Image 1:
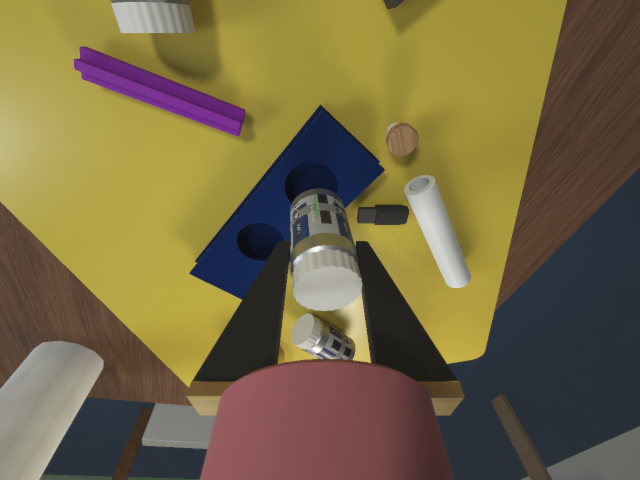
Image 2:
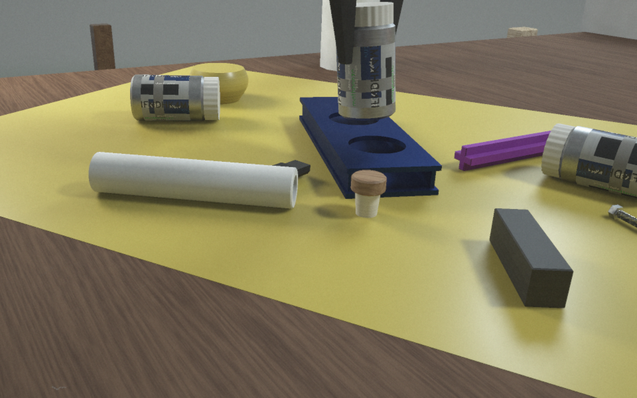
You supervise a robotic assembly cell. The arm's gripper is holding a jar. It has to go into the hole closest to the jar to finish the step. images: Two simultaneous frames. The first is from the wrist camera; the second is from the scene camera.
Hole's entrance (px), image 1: [311, 187]
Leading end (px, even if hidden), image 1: [317, 210]
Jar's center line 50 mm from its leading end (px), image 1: [323, 259]
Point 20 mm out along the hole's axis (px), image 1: [312, 200]
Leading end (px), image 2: [367, 114]
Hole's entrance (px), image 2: [377, 144]
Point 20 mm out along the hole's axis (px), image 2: [379, 116]
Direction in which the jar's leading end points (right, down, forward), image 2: [0.05, 0.93, 0.37]
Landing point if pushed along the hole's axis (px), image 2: [365, 142]
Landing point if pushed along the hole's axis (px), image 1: [315, 197]

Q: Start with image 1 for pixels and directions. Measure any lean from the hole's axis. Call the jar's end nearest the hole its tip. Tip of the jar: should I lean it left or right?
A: Right.

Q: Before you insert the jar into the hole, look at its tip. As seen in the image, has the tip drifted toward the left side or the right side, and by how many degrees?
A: The left side, 2 degrees

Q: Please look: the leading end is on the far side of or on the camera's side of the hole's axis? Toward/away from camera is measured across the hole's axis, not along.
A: Far side

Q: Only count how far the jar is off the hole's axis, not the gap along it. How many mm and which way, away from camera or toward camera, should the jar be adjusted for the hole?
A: 8.2 mm toward the camera.

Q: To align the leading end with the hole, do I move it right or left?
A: Left

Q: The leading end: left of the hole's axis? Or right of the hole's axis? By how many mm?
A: Right, 3.0 mm

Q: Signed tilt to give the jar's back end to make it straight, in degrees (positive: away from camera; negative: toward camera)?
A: -5°

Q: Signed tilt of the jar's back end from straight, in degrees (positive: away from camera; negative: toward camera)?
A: +5°
